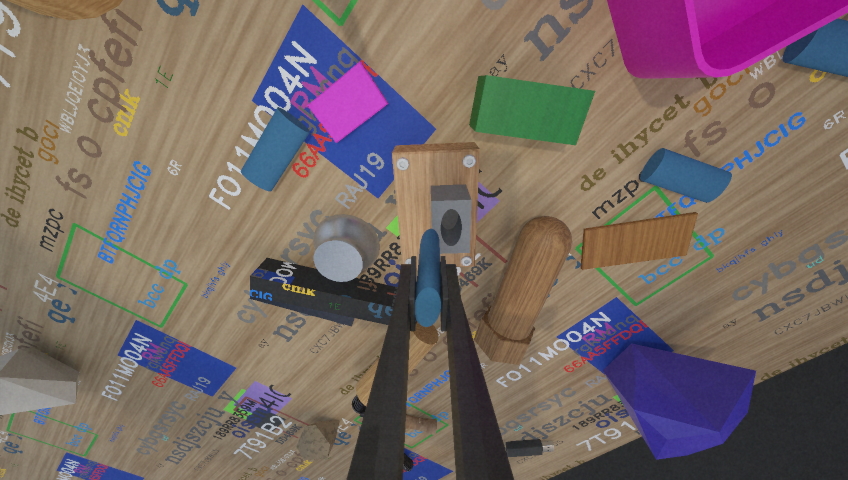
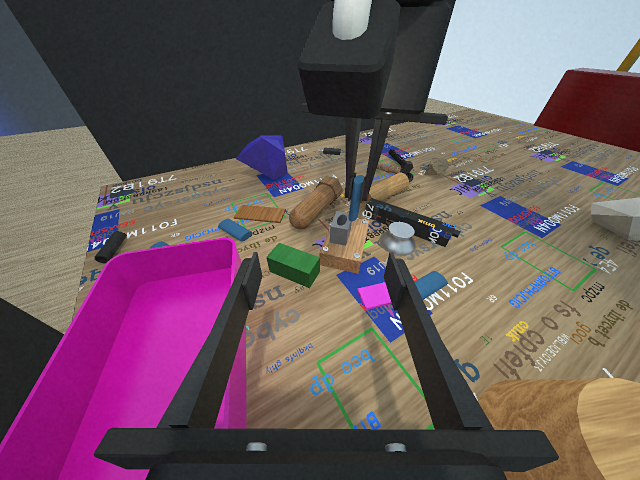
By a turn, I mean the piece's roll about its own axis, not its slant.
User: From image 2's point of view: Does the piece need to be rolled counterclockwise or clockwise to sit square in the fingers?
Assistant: Counterclockwise
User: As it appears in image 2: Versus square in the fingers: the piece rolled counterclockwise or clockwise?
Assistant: Clockwise
